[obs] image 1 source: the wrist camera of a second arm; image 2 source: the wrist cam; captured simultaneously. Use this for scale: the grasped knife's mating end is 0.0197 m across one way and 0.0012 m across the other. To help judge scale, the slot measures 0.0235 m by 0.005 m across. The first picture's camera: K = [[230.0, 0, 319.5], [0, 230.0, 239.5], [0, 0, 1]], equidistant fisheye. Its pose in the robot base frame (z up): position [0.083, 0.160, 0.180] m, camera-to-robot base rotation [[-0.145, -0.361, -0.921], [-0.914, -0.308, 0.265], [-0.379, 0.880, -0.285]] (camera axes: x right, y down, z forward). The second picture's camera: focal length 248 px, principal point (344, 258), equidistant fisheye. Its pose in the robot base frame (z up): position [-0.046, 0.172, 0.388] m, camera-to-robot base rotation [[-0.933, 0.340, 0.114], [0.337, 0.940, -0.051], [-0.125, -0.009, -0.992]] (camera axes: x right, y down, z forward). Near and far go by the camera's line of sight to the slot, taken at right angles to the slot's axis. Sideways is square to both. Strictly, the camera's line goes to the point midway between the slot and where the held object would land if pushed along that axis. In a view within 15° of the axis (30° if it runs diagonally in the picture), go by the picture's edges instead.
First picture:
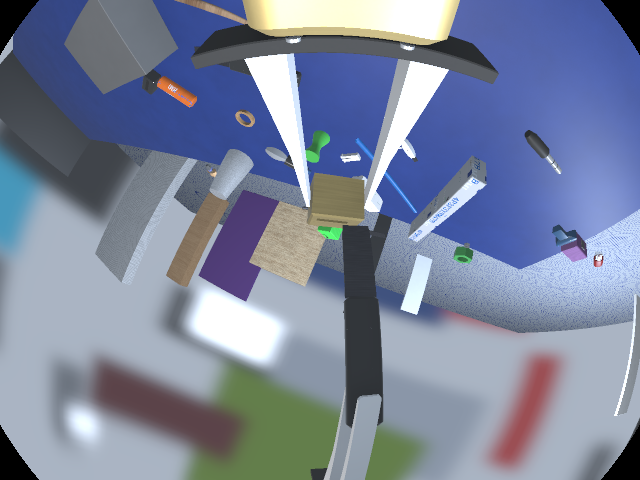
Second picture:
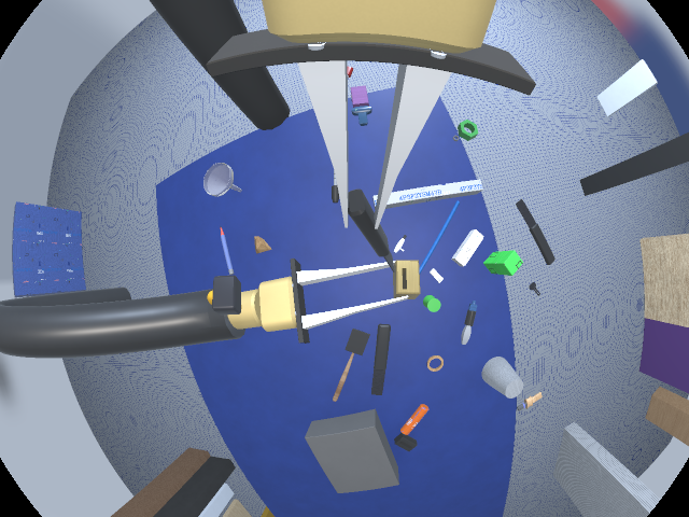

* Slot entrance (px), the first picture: (332, 221)

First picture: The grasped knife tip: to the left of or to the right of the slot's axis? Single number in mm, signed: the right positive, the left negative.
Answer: 17

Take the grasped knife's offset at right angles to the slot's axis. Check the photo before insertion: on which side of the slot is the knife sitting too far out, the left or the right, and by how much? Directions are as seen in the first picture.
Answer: The right, 17 mm

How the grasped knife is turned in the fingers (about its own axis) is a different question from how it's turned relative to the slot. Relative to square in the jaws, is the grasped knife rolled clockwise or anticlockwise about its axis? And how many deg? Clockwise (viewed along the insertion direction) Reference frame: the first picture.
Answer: 7 deg anticlockwise
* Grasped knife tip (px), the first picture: (355, 225)
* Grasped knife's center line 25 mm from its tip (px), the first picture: (358, 258)

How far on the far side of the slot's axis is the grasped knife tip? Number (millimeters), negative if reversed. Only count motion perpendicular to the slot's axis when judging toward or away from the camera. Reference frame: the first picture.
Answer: -9
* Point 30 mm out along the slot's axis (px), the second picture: (408, 270)

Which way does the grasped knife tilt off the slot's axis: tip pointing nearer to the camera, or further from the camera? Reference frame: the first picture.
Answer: Further
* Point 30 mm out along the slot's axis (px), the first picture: (330, 261)
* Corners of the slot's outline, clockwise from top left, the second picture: (401, 268), (406, 268), (406, 288), (402, 288)
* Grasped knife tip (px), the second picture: (393, 264)
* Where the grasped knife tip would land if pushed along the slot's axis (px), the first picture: (355, 218)

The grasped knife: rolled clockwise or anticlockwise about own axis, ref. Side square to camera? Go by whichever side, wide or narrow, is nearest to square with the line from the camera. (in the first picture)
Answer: Clockwise

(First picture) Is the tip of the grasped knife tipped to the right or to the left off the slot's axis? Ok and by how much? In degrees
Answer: 5 deg left

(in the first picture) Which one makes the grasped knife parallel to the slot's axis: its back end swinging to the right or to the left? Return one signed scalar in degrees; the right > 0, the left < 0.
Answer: -5
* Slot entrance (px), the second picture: (404, 278)
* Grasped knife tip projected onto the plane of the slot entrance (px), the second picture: (392, 266)

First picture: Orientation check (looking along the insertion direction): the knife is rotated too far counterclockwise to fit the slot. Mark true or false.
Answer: True

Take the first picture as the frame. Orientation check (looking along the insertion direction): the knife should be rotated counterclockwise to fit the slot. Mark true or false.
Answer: False
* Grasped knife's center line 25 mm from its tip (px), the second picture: (388, 256)
